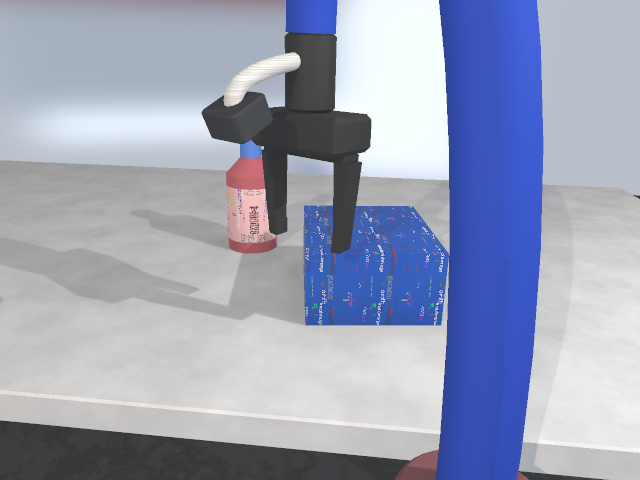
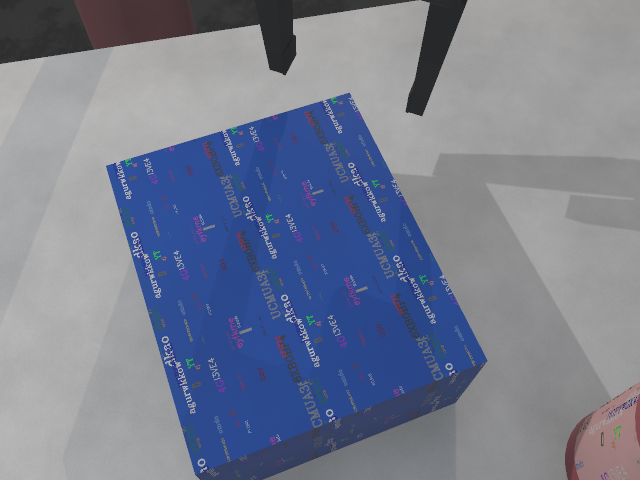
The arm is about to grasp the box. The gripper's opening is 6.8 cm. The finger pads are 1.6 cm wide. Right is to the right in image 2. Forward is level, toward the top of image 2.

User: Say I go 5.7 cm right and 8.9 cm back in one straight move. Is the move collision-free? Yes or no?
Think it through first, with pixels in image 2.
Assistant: Path of the gripper's tip: (349, 83) to (471, 229)
Height above the table: 8.8 cm to 8.8 cm
Nothing is in the way.
Answer: Yes
